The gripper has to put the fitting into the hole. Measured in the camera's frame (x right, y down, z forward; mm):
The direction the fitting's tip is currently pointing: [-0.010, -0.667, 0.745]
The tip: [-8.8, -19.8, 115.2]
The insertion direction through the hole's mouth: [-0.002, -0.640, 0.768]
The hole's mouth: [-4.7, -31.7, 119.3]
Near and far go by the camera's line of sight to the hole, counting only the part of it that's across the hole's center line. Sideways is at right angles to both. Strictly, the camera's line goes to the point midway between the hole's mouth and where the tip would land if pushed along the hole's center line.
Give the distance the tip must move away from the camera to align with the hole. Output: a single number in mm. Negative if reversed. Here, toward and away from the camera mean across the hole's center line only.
-7.0
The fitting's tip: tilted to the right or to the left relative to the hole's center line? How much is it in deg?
1 degree left
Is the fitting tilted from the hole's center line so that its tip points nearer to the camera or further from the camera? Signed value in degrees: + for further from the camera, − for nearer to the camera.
-2
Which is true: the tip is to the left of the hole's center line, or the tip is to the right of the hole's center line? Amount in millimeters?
3.3 mm left
